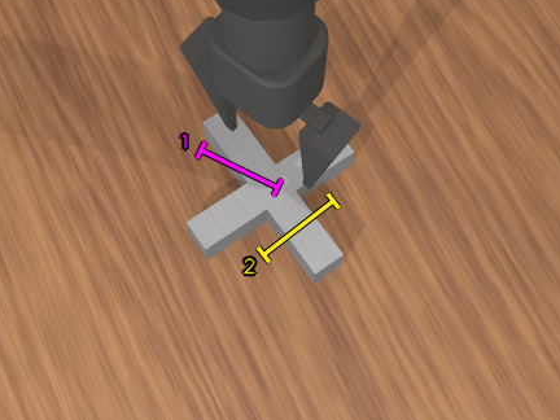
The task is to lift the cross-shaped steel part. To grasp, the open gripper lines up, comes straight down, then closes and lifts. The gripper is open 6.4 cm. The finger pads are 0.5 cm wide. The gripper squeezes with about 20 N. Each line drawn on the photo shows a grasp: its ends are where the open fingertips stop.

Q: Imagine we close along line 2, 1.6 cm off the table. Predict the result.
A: It swings in the fingers, since they grip too far from its center of mass.
